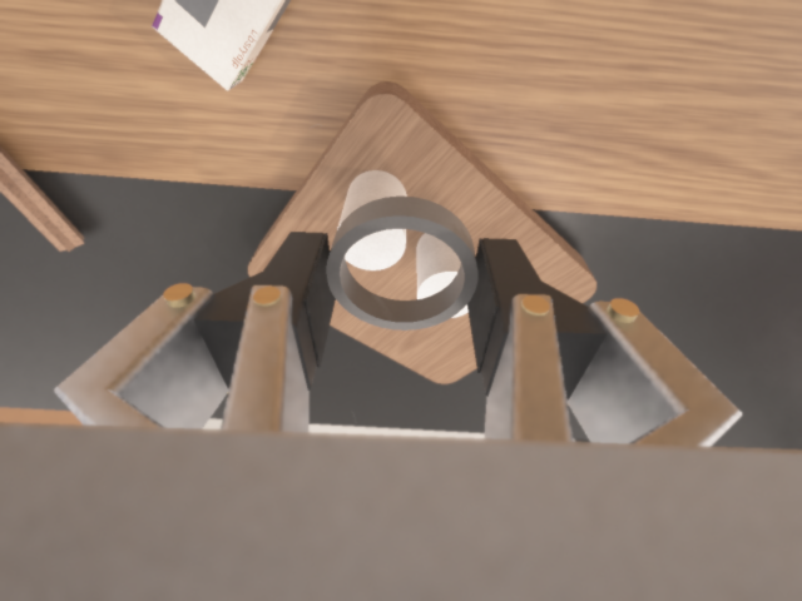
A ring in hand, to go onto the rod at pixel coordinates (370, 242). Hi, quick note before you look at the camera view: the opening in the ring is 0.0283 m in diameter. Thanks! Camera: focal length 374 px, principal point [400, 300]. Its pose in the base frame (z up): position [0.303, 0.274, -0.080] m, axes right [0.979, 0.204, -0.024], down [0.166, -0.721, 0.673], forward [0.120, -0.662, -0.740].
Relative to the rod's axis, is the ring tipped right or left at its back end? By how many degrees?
left, 1°
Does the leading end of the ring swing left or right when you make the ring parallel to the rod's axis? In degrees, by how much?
left, 1°
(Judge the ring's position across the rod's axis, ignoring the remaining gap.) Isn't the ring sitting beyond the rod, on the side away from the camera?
No
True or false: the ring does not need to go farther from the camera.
False
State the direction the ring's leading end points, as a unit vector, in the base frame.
[0.01, 0.05, -1.00]
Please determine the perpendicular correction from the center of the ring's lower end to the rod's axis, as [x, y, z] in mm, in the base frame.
[-7.8, -17.9, 0.0]
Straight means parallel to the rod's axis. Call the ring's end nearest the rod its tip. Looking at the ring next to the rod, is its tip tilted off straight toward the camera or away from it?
Its tip is tilted off toward the camera.
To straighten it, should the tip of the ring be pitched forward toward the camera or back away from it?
The tip should be pitched back away from the camera.
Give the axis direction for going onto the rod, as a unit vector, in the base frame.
[0.00, 0.00, -1.00]
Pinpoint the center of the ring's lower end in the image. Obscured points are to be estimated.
[402, 259]
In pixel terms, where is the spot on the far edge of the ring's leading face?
[395, 307]
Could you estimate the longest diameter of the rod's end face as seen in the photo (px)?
70 px
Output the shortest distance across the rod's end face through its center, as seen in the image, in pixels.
58 px
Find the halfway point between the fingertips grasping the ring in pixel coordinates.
[402, 270]
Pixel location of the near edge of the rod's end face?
[372, 211]
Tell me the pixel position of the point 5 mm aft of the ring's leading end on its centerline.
[402, 272]
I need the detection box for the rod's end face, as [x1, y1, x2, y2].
[335, 211, 405, 270]
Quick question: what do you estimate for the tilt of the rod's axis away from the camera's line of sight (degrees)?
34°
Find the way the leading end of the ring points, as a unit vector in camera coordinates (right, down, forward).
[0.04, -0.70, 0.71]
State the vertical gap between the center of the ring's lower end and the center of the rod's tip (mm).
31 mm
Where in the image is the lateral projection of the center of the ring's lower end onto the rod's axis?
[361, 306]
